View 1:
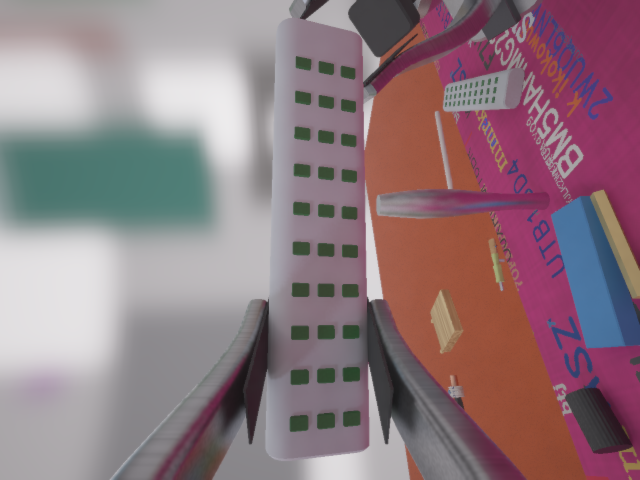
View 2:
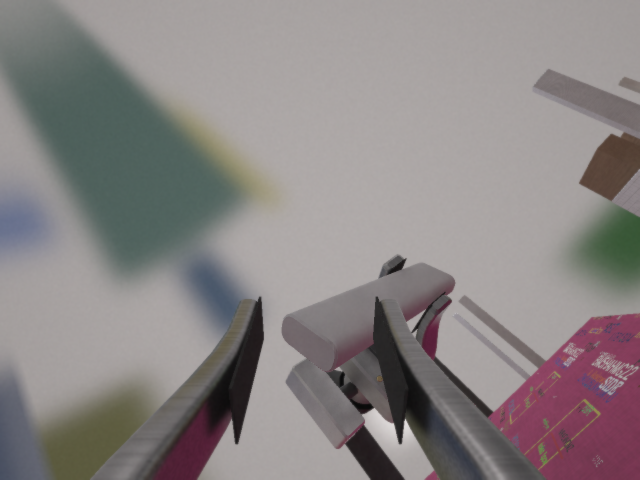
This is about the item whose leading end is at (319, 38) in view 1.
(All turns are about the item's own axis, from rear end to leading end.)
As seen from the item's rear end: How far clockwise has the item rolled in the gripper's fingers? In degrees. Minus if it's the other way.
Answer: 16
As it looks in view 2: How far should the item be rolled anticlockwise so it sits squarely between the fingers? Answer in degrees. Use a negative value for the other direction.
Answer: -16
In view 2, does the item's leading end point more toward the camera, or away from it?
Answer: Toward
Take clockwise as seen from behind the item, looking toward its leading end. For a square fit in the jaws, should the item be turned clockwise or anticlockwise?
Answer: Anticlockwise
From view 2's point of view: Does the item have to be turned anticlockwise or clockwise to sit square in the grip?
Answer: Clockwise
